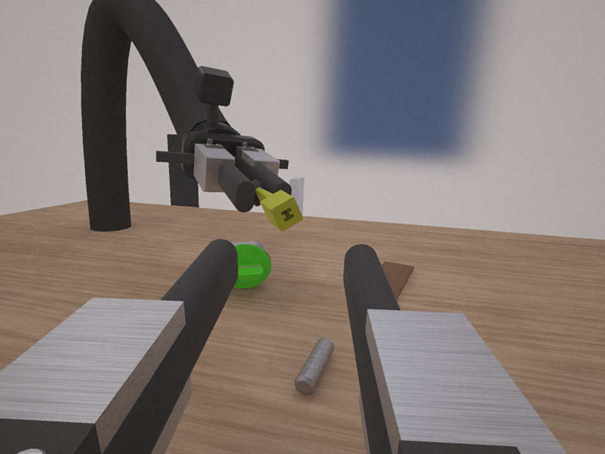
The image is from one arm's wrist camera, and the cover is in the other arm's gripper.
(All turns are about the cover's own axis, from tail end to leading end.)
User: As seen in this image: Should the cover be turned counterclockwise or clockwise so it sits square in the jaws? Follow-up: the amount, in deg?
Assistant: 30.7 degrees clockwise

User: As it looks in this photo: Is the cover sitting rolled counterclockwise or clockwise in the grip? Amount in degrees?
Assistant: 30.7 degrees counterclockwise
